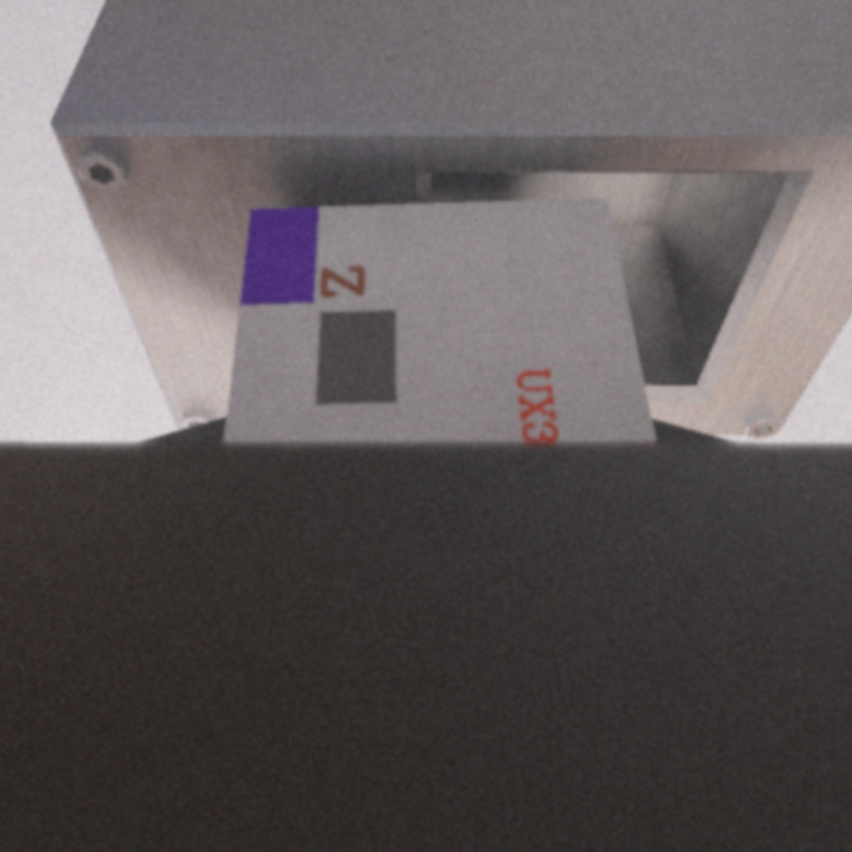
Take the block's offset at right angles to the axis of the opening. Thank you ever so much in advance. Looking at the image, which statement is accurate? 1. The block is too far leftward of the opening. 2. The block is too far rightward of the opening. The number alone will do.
1
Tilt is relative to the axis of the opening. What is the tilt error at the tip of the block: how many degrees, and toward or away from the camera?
5° toward the camera
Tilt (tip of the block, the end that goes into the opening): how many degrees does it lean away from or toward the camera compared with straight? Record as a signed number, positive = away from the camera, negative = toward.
-5°
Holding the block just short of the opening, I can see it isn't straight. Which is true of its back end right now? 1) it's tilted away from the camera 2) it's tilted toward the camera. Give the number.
1
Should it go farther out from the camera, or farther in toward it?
Farther out from the camera, 5.5 mm.
